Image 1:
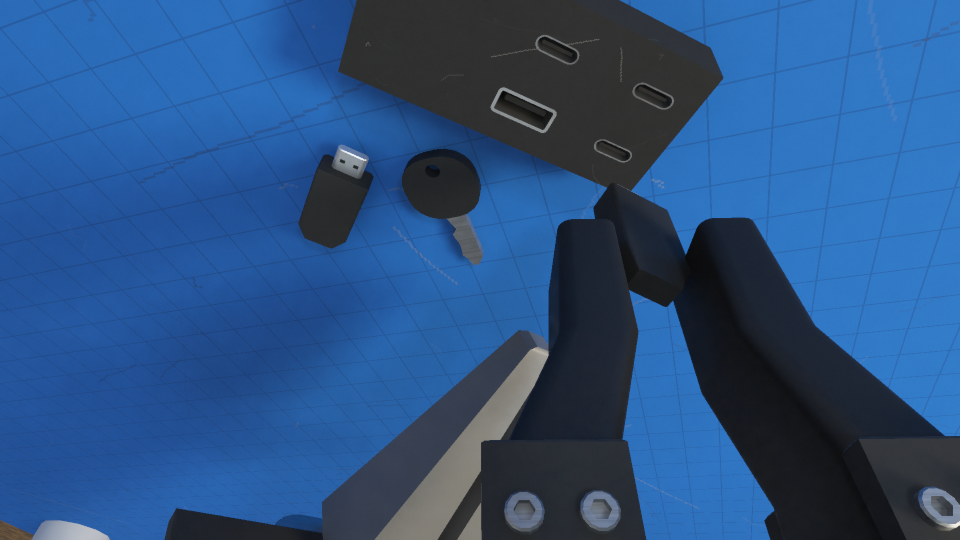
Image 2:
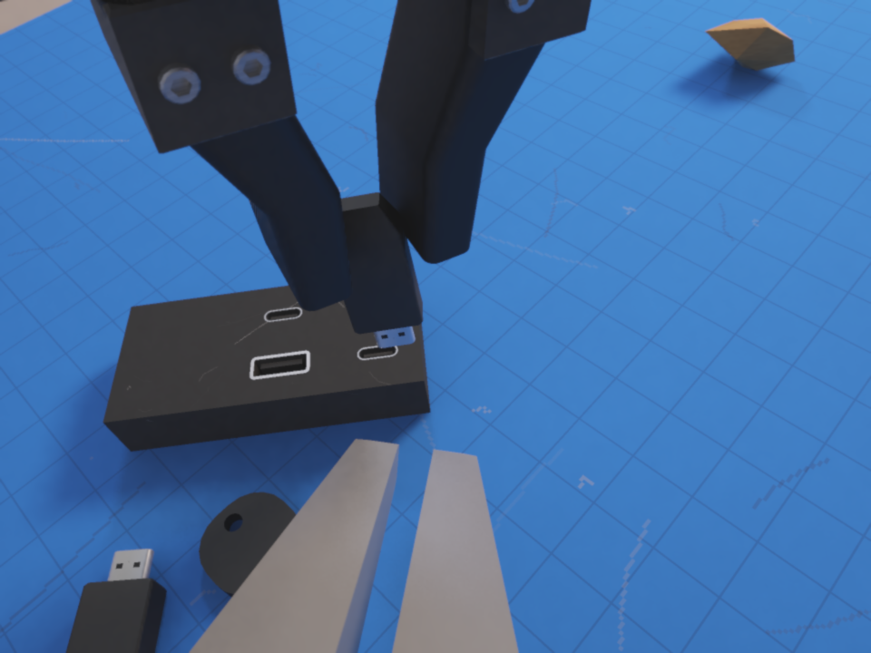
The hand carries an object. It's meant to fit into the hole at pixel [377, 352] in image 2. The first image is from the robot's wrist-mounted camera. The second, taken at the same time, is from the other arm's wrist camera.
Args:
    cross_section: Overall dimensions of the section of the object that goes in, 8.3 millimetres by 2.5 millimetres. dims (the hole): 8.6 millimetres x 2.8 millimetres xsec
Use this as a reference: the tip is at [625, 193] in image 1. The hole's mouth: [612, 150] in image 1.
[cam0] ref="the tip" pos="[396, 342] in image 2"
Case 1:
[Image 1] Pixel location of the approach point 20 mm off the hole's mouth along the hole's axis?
[619, 207]

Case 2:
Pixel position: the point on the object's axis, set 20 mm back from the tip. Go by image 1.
[639, 241]

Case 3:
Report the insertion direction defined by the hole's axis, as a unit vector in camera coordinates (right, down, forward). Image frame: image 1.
[0.09, -0.71, 0.69]

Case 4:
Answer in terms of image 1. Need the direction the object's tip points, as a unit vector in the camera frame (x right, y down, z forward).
[0.08, -0.57, 0.82]

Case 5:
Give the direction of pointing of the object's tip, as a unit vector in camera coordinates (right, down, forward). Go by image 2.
[0.17, 0.73, 0.66]

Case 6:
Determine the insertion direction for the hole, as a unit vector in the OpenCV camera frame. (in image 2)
[0.10, 0.61, 0.79]

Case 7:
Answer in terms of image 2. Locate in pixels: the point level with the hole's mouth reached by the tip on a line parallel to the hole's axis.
[401, 363]

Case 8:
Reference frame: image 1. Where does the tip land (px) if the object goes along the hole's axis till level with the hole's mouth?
[622, 172]

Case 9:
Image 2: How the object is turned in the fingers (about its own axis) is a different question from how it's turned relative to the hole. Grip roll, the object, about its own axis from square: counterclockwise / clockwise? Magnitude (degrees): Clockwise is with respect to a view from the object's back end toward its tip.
clockwise, 27°

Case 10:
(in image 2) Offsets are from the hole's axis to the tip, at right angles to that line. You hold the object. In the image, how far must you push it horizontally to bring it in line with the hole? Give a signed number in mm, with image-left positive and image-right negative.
+4.5 mm

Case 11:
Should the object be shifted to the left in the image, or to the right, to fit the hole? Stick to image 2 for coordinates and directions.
It should be shifted to the left.

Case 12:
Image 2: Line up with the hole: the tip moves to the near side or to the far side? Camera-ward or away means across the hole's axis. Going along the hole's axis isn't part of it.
far side

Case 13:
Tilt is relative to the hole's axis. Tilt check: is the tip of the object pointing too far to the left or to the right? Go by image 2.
right

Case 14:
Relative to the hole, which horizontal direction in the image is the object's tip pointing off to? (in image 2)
Right

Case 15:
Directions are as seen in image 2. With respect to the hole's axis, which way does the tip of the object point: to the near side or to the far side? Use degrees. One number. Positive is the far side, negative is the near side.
-11

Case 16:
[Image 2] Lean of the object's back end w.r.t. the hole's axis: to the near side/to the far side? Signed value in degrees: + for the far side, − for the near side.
11

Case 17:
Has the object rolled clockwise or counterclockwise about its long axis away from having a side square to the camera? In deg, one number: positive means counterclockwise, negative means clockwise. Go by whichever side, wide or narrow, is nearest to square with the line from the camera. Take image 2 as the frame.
-12
